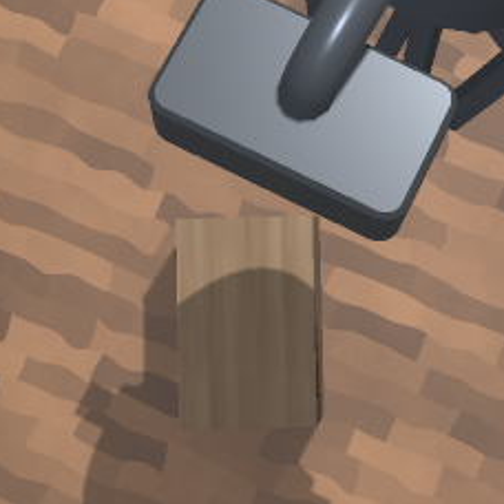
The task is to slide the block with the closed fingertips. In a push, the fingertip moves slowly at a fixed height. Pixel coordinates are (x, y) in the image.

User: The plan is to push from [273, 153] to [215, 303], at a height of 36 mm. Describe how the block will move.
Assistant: It slides, and turns counterclockwise by about 10° (seen from above).
